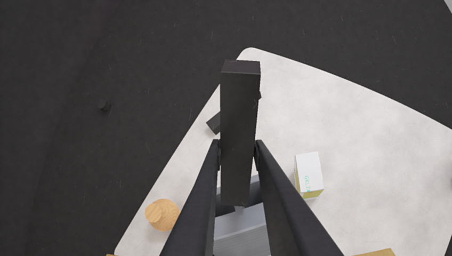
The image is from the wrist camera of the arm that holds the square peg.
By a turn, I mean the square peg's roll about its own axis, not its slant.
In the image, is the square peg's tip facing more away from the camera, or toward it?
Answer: away
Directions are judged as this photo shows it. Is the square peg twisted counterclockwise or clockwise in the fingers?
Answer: clockwise
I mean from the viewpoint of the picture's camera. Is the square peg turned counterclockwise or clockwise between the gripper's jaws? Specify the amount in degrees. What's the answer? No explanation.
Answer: clockwise, 5°
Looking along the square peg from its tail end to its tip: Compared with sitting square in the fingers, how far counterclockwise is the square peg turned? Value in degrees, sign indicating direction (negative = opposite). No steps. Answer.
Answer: -5
